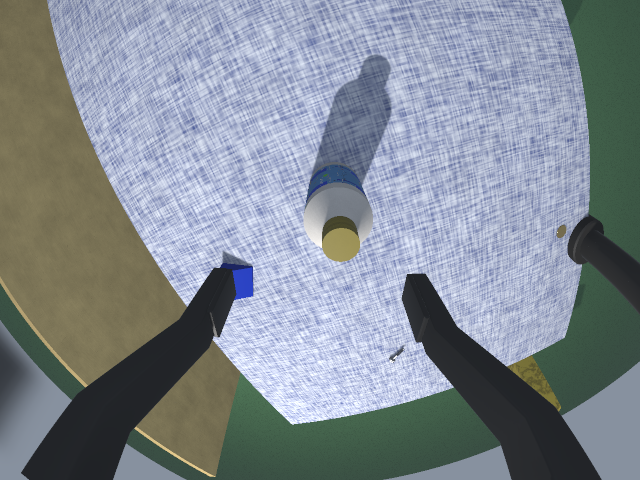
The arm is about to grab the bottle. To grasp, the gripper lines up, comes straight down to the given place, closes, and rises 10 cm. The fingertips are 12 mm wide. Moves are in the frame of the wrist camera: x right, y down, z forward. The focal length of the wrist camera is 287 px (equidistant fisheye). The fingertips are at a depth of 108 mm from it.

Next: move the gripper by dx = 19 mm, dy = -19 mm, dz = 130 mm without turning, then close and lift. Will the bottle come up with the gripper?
Yes

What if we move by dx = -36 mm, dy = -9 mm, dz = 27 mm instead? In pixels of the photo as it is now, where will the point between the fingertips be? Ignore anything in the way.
[245, 257]

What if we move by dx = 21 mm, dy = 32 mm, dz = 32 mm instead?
[360, 337]

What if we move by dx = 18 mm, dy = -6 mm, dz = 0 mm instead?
[366, 268]

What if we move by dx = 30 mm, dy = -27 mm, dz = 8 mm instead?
[392, 216]
